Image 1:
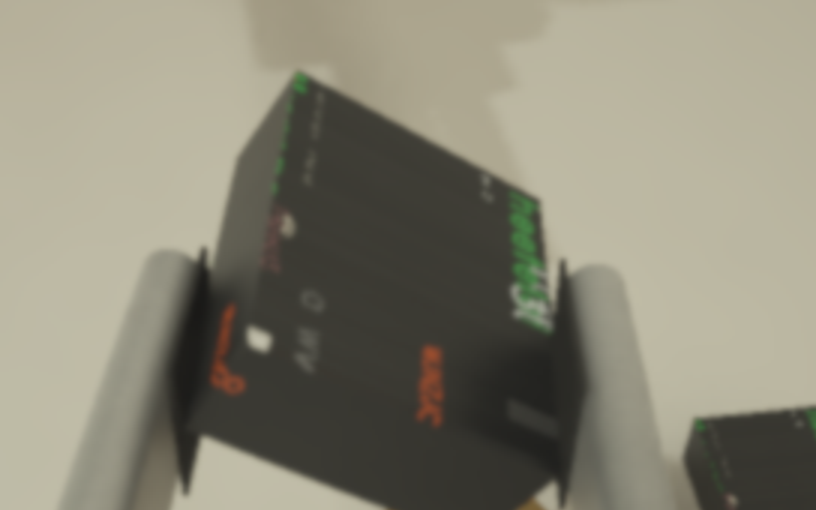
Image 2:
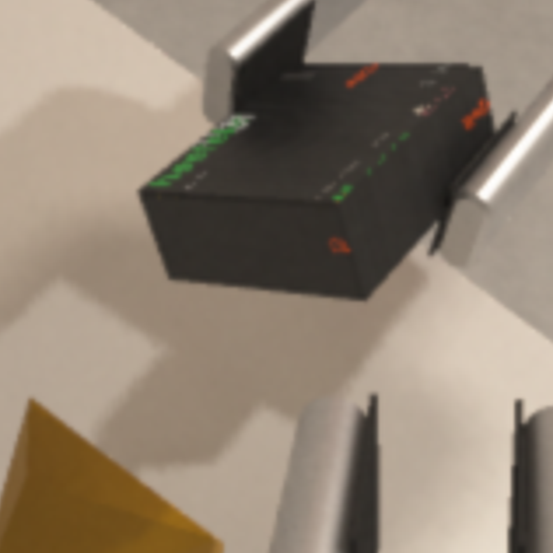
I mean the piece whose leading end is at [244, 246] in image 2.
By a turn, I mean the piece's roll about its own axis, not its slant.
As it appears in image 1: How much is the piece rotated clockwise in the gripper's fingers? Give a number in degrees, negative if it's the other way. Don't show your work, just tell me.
31
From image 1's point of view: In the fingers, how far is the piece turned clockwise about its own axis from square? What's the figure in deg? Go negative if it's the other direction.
31
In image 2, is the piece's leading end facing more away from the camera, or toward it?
Toward
